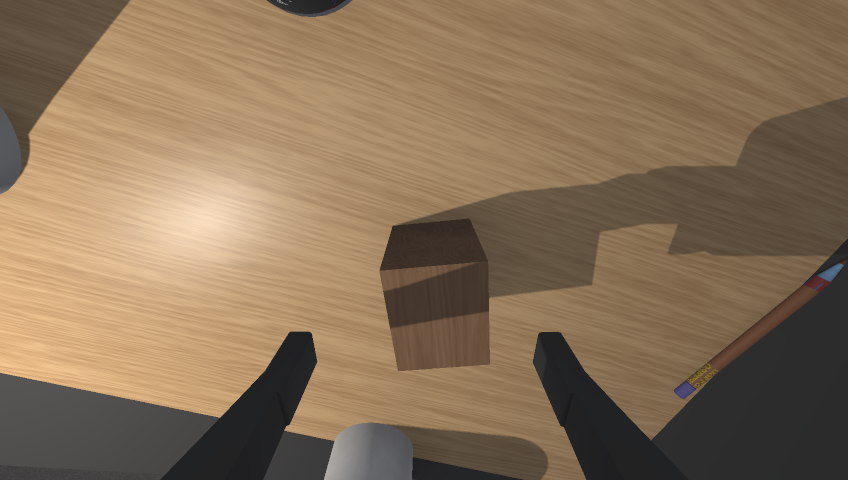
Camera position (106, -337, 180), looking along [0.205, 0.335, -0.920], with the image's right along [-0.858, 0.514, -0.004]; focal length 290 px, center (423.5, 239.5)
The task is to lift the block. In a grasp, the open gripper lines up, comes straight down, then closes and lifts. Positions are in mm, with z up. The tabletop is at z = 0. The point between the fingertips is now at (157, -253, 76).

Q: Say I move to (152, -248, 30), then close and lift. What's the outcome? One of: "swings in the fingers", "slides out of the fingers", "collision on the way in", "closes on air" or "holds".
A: holds

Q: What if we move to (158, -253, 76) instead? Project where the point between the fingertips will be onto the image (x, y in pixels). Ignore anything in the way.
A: (422, 348)

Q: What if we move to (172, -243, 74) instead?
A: (408, 370)

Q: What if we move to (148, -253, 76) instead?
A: (441, 340)

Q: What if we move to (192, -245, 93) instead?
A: (365, 418)

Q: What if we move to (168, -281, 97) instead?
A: (360, 349)

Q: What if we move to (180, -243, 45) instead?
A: (398, 335)

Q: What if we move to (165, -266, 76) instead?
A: (394, 336)

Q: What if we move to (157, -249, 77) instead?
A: (429, 353)
